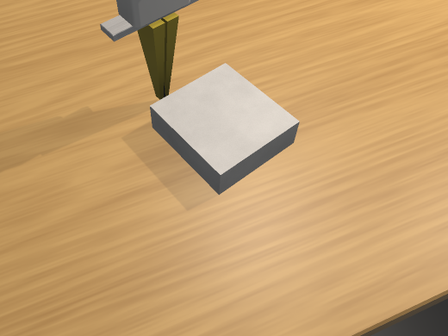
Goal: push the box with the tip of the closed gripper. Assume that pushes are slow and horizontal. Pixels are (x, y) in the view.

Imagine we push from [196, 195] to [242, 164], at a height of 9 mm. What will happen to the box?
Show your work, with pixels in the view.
In the view, it goes mostly right.
The center of mass is at [222, 124].
The push's line passes below the center of mass.
Pushing right, below the center of mass, turns it counterclockwise.
Answer: It slides, and turns counterclockwise by about 25° (seen from above).
